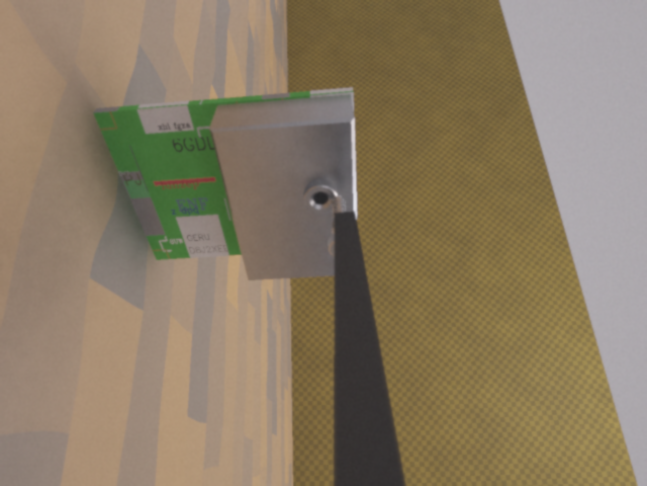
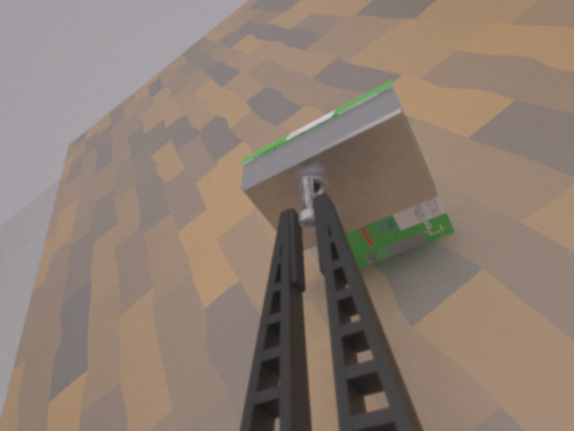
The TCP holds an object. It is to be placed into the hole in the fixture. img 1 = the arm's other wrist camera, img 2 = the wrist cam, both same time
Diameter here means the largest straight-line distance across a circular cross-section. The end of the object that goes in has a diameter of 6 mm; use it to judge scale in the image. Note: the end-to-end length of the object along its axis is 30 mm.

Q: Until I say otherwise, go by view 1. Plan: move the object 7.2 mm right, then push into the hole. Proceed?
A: Not yet. That move goes the wrong way. Move the object 7.2 mm left. Then push it straight in.
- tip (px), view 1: (337, 201)
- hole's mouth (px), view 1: (320, 200)
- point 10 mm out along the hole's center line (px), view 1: (321, 215)
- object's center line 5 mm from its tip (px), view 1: (338, 208)
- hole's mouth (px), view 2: (313, 189)
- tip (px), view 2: (306, 181)
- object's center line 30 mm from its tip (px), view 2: (310, 223)
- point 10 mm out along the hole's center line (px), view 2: (315, 202)
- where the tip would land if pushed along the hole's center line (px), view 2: (306, 179)
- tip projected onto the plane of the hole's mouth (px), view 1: (337, 198)
